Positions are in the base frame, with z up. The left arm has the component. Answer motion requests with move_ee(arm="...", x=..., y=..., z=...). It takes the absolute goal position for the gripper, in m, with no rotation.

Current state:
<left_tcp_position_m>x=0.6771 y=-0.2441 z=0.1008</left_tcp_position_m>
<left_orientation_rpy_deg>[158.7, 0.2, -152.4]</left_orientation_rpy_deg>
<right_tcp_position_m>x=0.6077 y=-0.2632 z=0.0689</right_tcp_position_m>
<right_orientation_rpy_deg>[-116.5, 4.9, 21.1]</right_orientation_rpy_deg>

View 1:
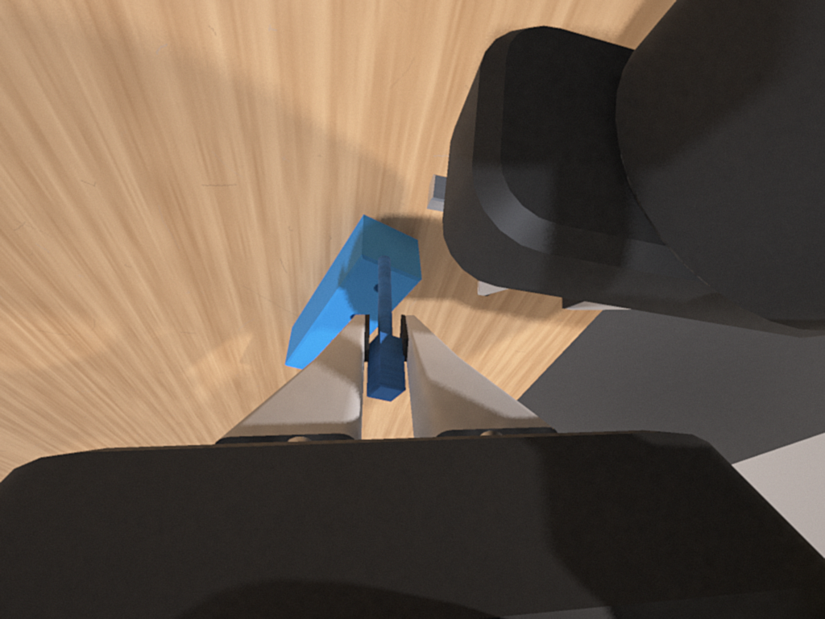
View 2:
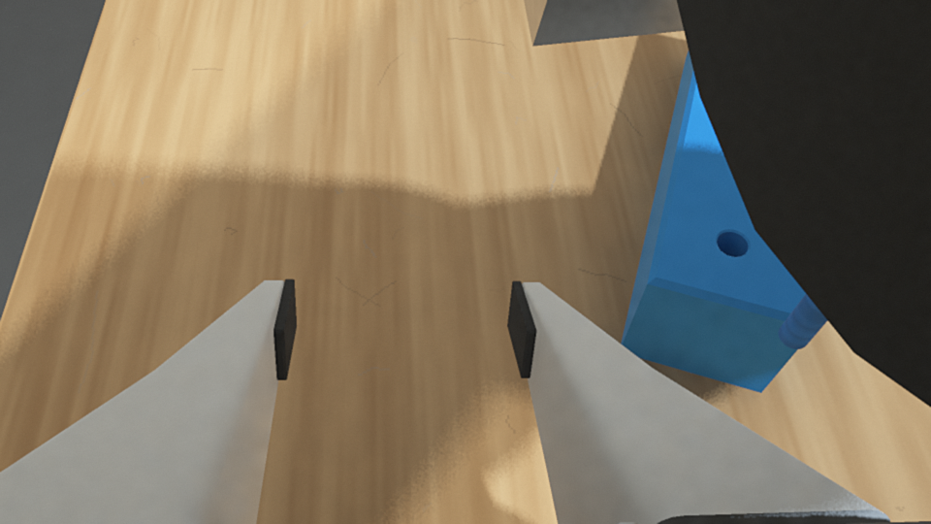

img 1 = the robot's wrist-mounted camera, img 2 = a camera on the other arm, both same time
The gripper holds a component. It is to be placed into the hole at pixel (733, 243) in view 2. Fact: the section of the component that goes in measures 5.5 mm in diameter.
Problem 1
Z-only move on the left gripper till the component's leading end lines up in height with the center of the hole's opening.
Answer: move_ee(arm="left", x=0.6771, y=-0.2441, z=0.0939)

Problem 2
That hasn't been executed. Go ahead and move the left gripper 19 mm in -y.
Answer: move_ee(arm="left", x=0.6771, y=-0.2631, z=0.1008)
